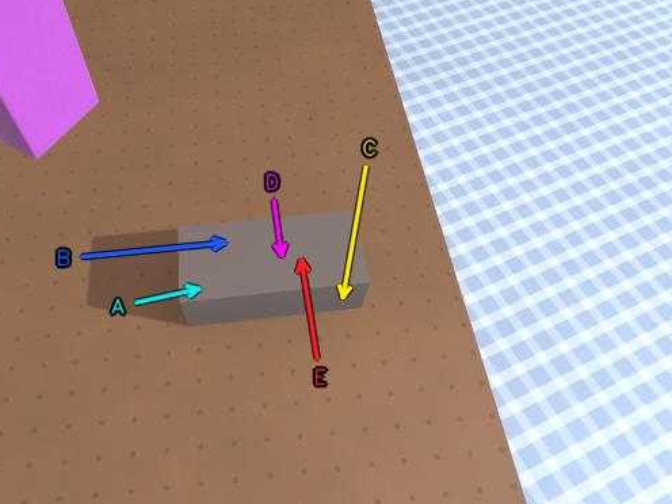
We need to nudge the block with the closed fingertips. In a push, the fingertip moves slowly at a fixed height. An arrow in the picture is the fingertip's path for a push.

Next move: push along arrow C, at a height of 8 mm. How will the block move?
It slides, and turns clockwise by about 40° (seen from above).
